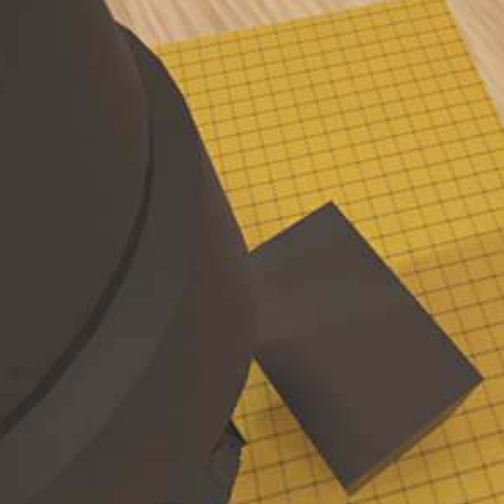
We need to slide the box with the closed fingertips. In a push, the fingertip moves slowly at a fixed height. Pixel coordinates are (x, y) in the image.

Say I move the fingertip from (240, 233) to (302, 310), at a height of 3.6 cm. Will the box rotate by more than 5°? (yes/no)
no
